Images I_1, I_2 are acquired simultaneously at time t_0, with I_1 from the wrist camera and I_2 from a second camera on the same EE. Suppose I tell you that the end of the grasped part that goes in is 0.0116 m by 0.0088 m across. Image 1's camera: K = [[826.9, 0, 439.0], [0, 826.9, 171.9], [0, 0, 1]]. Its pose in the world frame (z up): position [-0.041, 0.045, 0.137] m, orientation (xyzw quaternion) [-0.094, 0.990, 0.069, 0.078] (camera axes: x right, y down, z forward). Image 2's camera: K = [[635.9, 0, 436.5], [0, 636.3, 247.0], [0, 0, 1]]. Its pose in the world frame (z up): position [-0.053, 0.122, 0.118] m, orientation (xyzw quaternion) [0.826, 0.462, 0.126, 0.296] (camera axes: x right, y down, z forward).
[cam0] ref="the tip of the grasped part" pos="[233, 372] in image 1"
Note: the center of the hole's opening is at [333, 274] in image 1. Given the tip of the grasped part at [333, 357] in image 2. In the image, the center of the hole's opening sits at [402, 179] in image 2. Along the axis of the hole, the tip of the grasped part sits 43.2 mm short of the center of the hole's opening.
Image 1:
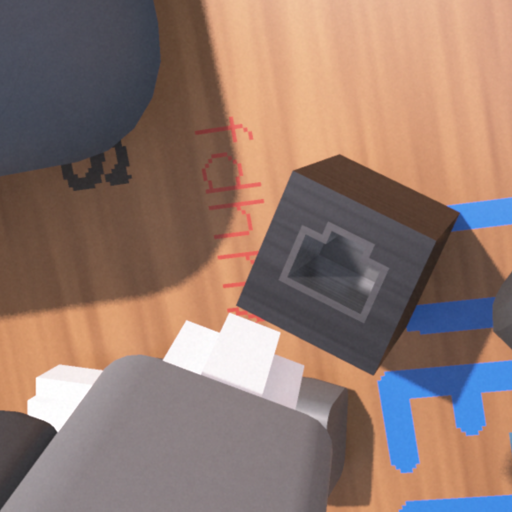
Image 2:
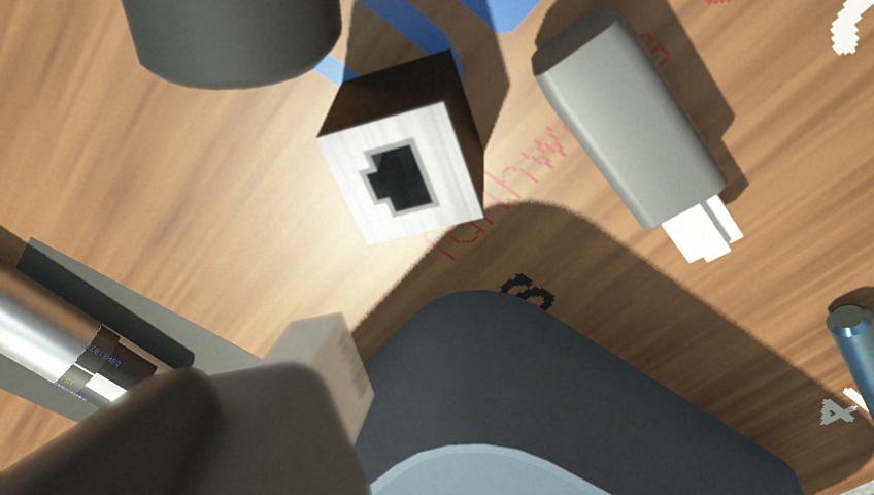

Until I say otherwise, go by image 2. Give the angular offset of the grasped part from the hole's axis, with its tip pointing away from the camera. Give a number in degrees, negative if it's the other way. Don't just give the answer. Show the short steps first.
If it were straight, the grasped part would be seen about 49° from end-on
It's seen about 38° from end-on
Its rear end leans 49 - 38 = 11° closer to the camera, so its tip points farther from the camera
=> 11
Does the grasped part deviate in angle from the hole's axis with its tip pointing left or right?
right
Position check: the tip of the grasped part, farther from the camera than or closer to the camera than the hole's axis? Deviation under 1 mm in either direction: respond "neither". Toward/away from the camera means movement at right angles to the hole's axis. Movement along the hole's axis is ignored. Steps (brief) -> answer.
Image 2: tip at [333, 357], hole at [402, 179]
Image 1: tip at [233, 372], hole at [333, 274]
Let g be the gap along the axis, d the offset away from image 2's camera, and s the offset to the right in image 2
s ≈ -3.7 mm
In image 2 it looks 22.2 mm out along the axis: 0.53 g + 0.85 d + 0.03 s = 22.2
In image 1 it looks 1.1 mm across the axis (down is positive): -0.99 d - 0.13 s = 1.1
Solving: g = 43.1 mm, d = -0.6 mm
=> neither
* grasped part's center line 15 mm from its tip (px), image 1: [199, 460]
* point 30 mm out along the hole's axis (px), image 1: [253, 340]
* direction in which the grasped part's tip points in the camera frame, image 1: [-0.07, -0.21, 0.97]
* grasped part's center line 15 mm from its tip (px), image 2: [286, 443]
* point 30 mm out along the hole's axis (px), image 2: [378, 294]
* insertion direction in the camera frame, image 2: [0.07, -0.61, 0.79]
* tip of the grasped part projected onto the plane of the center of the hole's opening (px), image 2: [382, 171]
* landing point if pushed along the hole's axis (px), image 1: [356, 265]
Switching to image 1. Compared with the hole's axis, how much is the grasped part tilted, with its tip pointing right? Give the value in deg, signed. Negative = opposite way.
-14
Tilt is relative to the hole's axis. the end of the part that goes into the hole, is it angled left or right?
left
